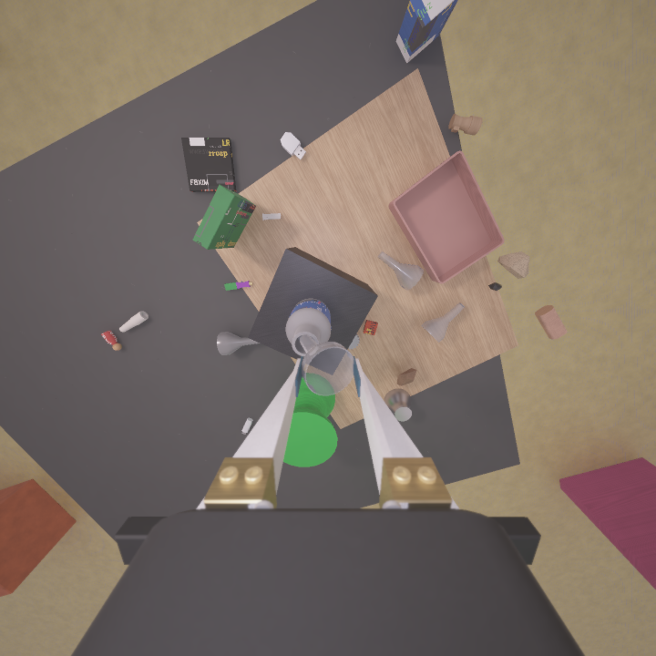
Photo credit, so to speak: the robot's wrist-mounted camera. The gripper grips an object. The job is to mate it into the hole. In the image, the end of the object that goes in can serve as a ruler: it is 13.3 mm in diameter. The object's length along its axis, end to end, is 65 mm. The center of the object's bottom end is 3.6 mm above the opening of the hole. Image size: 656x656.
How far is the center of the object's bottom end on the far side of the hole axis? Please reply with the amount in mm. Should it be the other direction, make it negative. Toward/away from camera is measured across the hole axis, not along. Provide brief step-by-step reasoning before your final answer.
Tip at [305, 339], hole at [305, 344]
Gap along the axis ≈ 3.6 mm
Pushed straight in, it lands at [305, 338]
Its miss has a component of 6.1 px toward the camera
Scale that way ≈ 0.98 px/mm
Offset = 6.1 / 0.98 = 6.2 mm
Answer: -6.2
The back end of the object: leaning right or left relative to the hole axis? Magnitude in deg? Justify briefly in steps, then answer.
Tip at [305, 339]
50 mm back along its center line: [323, 362]
If it were straight, that would be at [299, 364]
The difference has a component of 23.5 px right
At about 1.34 px/mm, that's 23.5 / 1.34 = 17.5 mm
Its back end leans asin(17.5 / 50) = 20° that way, so its tip points left
Answer: Right, 20°
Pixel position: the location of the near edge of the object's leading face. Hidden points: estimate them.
[306, 334]
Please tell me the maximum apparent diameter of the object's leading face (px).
11 px
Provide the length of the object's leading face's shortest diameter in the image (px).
10 px
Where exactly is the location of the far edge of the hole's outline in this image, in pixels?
[303, 353]
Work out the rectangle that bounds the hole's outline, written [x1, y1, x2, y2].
[294, 334, 315, 353]
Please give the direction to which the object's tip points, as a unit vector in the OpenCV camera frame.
[-0.36, -0.31, 0.88]
